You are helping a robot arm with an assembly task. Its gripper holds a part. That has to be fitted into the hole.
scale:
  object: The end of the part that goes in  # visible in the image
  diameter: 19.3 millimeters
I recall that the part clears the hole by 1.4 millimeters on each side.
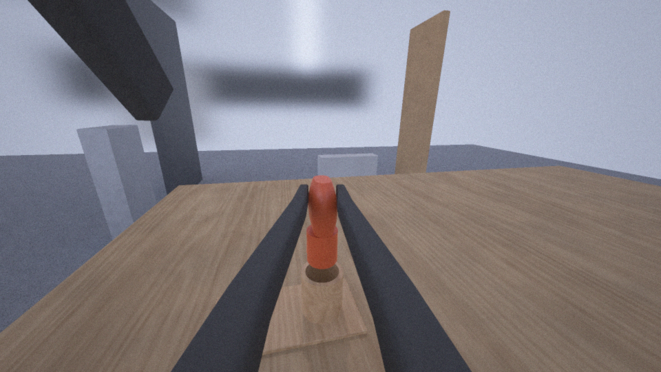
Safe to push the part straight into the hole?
Yes. It's lined up and straight, so slide it straight in.

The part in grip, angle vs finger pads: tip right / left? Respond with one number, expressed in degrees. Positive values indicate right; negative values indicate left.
0
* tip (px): [322, 259]
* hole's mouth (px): [322, 270]
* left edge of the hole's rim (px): [305, 270]
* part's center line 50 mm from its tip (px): [322, 185]
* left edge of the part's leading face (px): [307, 259]
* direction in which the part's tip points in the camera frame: [-0.01, 0.95, 0.32]
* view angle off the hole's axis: 51 degrees
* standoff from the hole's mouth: 8 mm
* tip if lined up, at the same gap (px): [322, 260]
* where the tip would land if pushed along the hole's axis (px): [322, 270]
